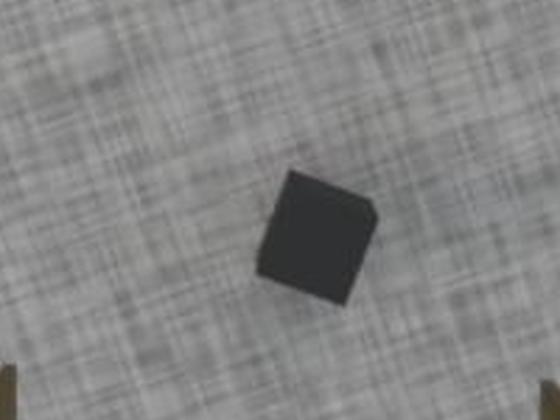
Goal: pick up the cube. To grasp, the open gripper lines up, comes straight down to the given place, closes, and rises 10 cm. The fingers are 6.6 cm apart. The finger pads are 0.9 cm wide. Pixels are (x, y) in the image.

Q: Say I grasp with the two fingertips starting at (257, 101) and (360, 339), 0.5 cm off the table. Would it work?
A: Yes.
